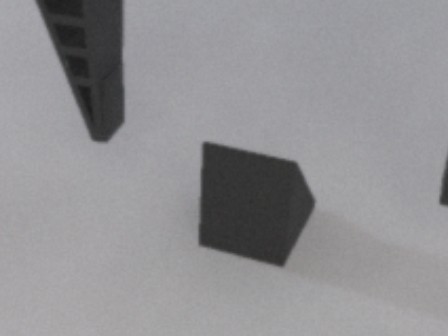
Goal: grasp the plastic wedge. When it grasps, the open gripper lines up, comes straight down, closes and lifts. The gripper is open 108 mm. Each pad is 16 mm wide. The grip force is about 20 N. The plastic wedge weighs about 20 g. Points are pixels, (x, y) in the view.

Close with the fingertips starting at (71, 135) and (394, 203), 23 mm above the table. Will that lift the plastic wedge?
Yes.
